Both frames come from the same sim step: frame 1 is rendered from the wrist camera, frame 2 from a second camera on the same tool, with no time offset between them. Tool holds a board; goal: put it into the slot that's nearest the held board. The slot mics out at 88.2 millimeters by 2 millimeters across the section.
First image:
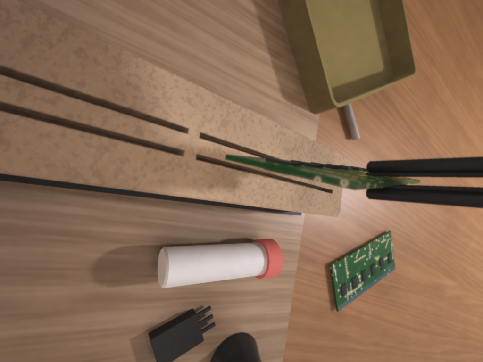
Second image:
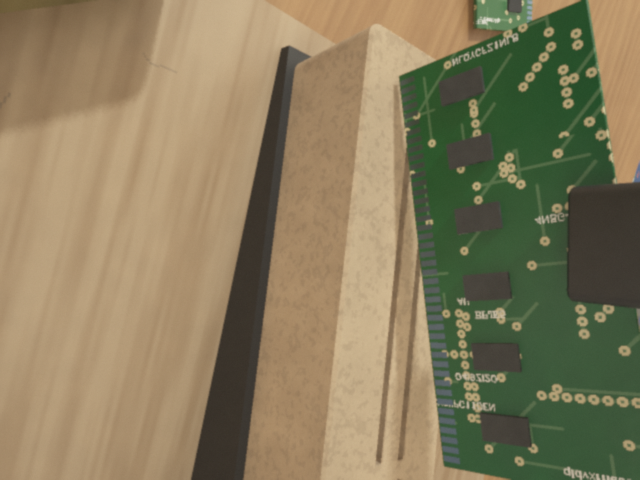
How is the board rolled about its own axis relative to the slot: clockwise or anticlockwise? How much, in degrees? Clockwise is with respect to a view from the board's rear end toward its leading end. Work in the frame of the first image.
anticlockwise, 9 deg
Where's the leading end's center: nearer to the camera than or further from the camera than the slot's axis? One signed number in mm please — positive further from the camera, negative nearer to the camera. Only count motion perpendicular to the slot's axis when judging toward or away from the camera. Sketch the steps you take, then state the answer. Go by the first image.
The first image: leading end at (298, 163), slot at (284, 162)
The second image: leading end at (421, 263), slot at (397, 271)
Let g be the gap along the axis, d the offset away from the first image's camera, and s the offset downward in the first image
s ≈ 0.6 mm
In the first image it looks 6.4 mm out along the axis: 0.76 g + 0.65 d = 6.4
In the second image it looks -2.1 mm across the axis (down is positive): -0.99 d - 0.17 s = -2.1
Solving: g = 6.7 mm, d = 2.0 mm
=> 2.0
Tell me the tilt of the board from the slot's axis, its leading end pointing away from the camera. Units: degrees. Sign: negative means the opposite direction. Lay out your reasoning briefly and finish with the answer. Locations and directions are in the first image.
If it were straight, the board would be seen about 53° from end-on
It's seen about 60° from end-on
Its rear end leans 60 - 53 = 7° further from the camera, so its leading end points nearer to the camera
=> -7
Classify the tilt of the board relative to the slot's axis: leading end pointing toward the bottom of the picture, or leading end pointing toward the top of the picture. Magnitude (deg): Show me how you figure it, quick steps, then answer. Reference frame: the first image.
Leading end at (298, 163)
30 mm back along its center line: (372, 177)
If it were straight, that would be at (370, 160)
The difference has a component of 17.2 px toward the bottom of the picture
At about 2.85 px/mm, that's 17.2 / 2.85 = 6.0 mm
Its rear end leans asin(6.0 / 30) = 12° that way, so its leading end points toward the top of the picture
=> up, 12 deg
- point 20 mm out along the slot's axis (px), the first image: (323, 160)
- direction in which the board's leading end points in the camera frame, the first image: [-0.71, -0.21, 0.67]
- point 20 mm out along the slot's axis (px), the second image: (472, 275)
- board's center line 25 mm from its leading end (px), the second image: (539, 250)
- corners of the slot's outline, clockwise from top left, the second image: (411, 98), (416, 101), (382, 455), (376, 457)
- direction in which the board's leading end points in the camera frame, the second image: [-0.76, 0.13, 0.64]
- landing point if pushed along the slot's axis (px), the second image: (398, 262)
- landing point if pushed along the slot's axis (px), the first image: (287, 163)
